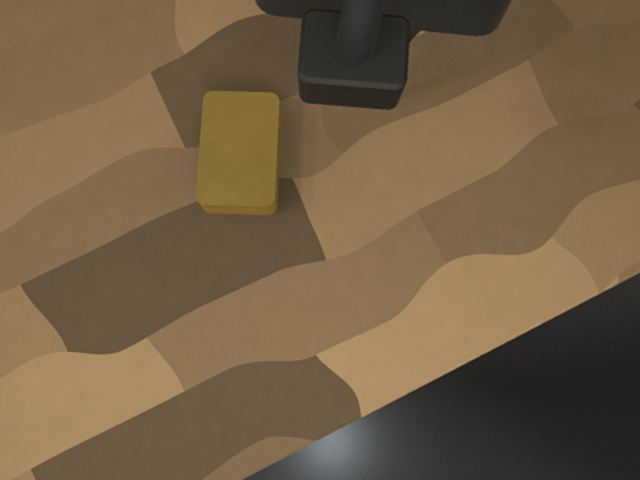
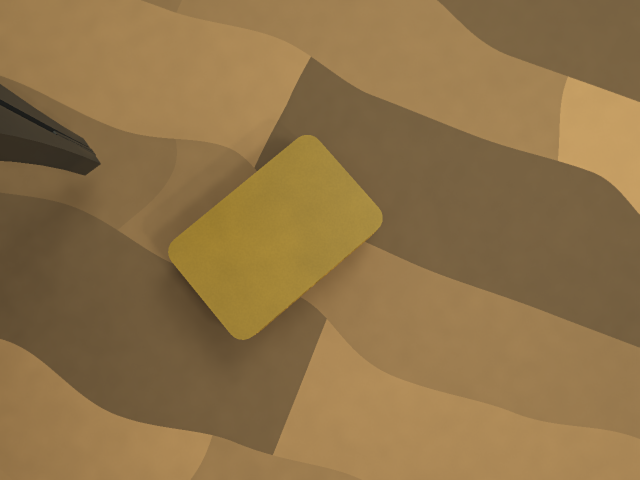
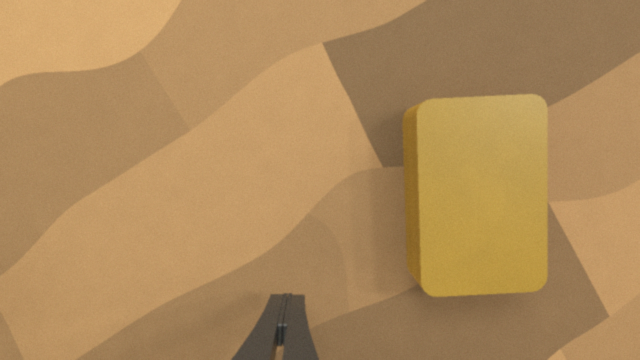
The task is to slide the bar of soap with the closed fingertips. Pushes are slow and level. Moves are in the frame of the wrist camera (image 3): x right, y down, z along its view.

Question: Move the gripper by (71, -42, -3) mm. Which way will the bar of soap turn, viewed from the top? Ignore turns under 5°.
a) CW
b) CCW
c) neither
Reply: c

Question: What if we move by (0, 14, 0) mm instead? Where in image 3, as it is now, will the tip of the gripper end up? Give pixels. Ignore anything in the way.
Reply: (287, 335)

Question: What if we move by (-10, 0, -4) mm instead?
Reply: (260, 305)

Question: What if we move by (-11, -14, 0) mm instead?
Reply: (261, 267)
